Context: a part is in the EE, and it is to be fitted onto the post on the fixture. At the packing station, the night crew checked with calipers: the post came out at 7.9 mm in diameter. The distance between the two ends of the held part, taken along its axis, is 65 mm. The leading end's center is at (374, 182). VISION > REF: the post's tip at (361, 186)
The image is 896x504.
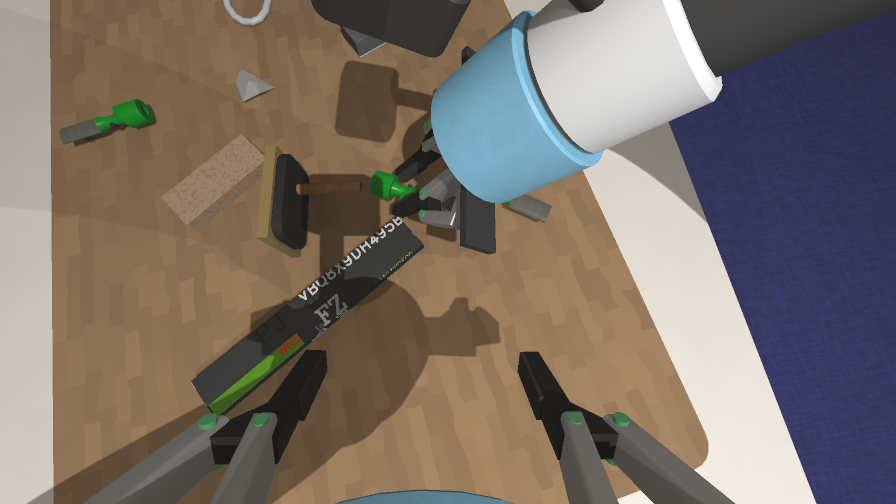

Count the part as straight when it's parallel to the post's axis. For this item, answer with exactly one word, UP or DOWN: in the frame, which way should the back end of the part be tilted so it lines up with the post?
UP

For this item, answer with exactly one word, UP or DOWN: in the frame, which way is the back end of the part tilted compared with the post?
DOWN

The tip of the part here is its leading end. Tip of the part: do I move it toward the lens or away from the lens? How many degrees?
Toward the lens, 8°

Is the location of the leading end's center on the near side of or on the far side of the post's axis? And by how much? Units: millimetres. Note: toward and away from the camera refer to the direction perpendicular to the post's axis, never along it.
Can't tell exactly from this view: probably between 5.0 mm to the near side and 9.0 mm to the far side. I'd look again from closer, or from another side.

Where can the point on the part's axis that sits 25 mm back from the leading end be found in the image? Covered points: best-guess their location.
(406, 192)

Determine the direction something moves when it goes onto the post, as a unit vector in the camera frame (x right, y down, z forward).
[-1.00, 0.05, -0.02]

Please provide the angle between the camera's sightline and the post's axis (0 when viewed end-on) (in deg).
77

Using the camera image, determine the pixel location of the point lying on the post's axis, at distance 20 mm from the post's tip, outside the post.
(388, 185)

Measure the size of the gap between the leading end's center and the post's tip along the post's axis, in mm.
9.4

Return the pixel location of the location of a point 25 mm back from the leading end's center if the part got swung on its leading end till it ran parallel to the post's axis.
(408, 181)

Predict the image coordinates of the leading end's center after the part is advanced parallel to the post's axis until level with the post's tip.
(362, 183)

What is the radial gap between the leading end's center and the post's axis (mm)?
4.5
